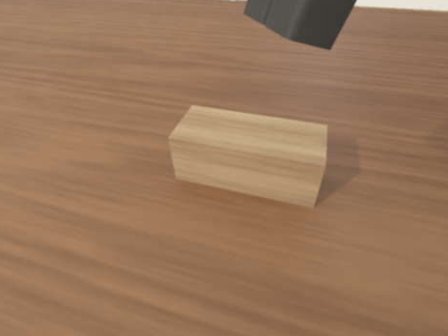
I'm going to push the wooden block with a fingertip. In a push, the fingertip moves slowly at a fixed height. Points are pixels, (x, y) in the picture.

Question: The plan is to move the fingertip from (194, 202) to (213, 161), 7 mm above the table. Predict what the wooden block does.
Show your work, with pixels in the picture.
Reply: In the picture, it goes mostly up.
The center of mass is at (248, 153). Projected to the push's height, it's at (248, 164).
The push's line passes left of the center of mass.
Pushing up, left of the center of mass, turns it clockwise.
Answer: It slides, and turns clockwise by about 35° (seen from above).
